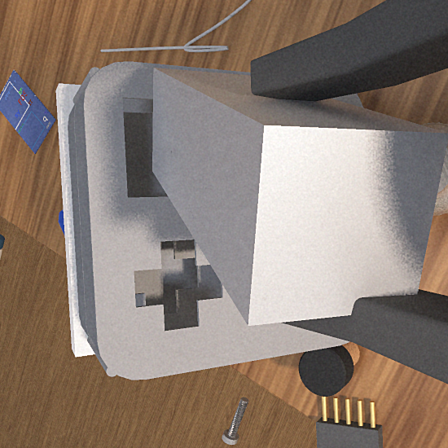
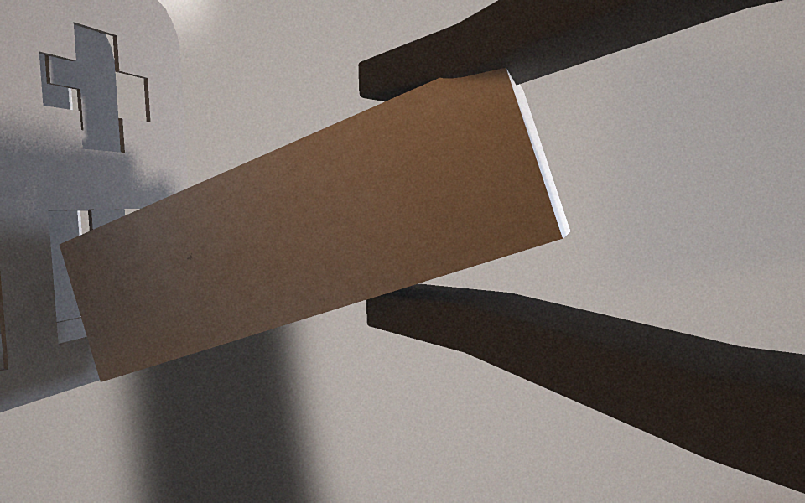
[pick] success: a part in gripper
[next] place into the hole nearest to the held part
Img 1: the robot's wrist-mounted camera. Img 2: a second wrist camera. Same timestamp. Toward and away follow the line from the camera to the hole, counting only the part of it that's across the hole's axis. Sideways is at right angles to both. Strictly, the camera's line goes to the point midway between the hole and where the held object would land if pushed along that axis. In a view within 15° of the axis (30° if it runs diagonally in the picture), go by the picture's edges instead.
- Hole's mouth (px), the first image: (174, 148)
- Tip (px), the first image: (203, 123)
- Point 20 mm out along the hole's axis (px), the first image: (188, 143)
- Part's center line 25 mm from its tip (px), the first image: (219, 134)
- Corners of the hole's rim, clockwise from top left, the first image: (122, 97), (217, 103), (221, 195), (127, 197)
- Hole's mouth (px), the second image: (112, 270)
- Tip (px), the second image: (135, 301)
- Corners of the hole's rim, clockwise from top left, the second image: (48, 210), (158, 208), (165, 319), (58, 345)
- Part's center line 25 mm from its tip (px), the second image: (199, 278)
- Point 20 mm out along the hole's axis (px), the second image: (157, 271)
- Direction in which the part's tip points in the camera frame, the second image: [-0.90, 0.30, 0.33]
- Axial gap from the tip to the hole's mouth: 18 mm
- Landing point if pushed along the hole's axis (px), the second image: (94, 299)
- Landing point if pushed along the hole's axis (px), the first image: (189, 129)
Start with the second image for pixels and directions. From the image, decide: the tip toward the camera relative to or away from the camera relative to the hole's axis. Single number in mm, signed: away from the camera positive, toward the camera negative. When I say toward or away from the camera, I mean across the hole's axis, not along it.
-6
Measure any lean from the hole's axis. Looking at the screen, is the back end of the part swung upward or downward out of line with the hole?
upward
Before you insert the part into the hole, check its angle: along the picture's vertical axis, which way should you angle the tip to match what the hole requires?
Up
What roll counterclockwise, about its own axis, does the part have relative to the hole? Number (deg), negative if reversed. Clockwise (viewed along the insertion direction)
0
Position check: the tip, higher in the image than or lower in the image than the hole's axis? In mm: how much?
10 mm lower
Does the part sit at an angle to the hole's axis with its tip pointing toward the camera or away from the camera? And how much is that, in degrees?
2° toward
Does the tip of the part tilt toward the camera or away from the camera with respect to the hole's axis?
Toward
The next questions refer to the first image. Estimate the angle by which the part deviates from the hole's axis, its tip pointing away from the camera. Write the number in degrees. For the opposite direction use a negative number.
12
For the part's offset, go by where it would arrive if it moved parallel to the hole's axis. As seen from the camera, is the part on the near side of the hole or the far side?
far
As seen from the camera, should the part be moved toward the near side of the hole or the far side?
near
